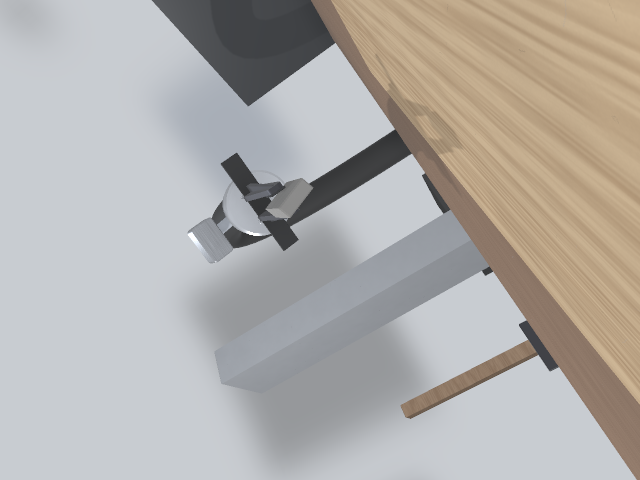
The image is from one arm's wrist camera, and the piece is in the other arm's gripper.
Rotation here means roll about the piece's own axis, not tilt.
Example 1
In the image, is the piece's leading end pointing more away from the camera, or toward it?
Toward
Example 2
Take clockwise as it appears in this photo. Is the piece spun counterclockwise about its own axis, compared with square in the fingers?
Yes
